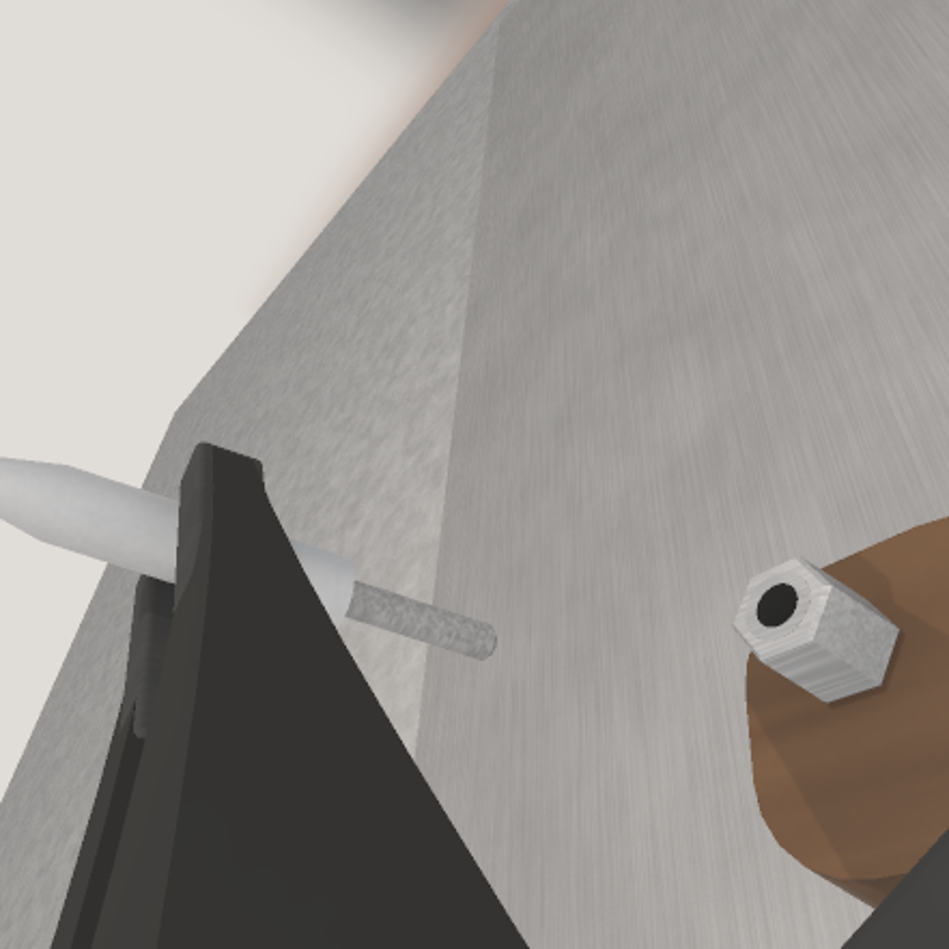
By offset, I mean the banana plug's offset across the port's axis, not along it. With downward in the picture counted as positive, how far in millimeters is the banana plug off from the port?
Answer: +18.4 mm
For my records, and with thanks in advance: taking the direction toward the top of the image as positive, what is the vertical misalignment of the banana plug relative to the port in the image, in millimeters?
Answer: -18.4 mm
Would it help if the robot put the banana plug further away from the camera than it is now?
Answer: No
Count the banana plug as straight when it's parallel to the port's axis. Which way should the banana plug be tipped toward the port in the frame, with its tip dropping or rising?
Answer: dropping
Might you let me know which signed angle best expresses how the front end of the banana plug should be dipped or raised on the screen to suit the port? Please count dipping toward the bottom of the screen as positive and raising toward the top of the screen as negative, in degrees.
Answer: +13°
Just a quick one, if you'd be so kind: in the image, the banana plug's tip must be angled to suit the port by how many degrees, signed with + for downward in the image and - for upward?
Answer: +13°
